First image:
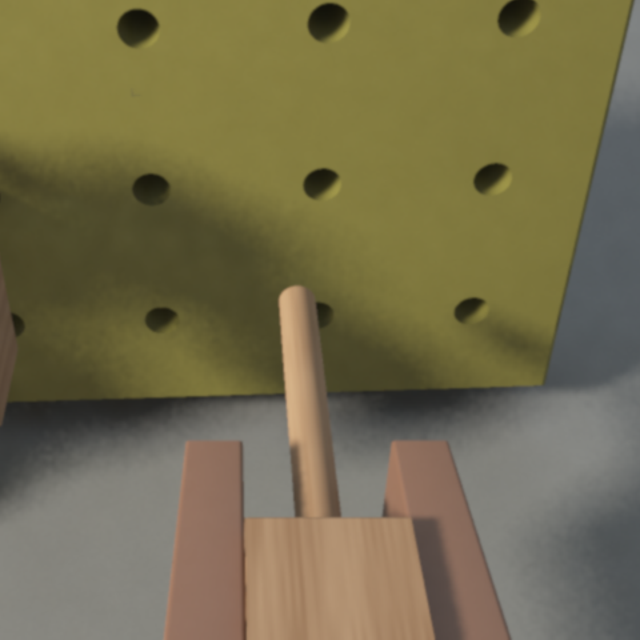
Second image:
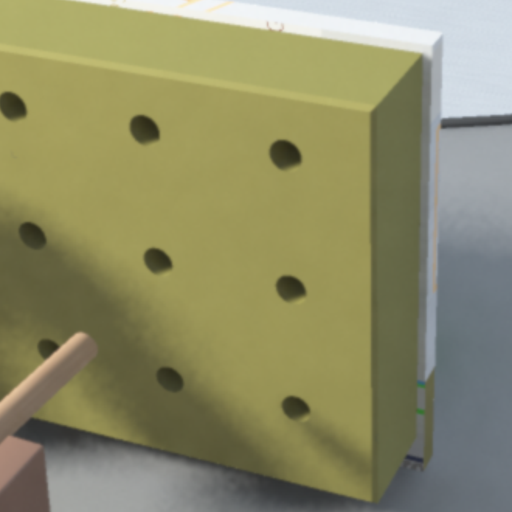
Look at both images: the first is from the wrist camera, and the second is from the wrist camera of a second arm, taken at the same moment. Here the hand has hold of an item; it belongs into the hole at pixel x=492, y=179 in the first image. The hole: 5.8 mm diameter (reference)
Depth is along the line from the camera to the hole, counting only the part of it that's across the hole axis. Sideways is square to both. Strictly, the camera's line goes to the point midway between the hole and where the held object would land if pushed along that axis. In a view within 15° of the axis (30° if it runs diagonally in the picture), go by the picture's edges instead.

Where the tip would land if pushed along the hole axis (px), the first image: (288, 225)
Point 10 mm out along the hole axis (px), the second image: (267, 319)
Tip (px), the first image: (297, 300)
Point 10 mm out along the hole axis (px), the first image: (508, 216)
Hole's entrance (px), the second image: (291, 289)
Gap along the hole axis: 18.7 mm
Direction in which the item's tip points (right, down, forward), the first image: [0.00, -0.57, 0.82]
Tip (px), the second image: (84, 345)
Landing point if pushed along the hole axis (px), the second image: (136, 291)
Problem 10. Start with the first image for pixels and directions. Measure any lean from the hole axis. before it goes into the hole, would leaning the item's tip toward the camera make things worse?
no
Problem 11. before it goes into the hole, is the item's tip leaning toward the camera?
no
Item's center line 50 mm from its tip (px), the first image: (325, 592)
